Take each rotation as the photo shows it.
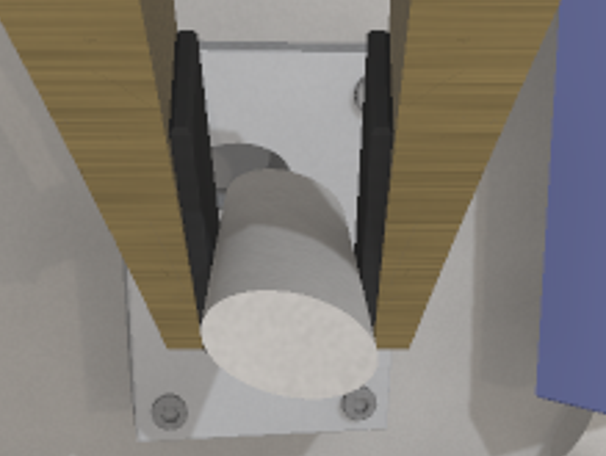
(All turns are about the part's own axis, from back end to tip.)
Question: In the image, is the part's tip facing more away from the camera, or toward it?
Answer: Away
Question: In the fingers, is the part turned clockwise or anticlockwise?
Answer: Clockwise
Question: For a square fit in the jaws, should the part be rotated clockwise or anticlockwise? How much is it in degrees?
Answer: 15 degrees anticlockwise
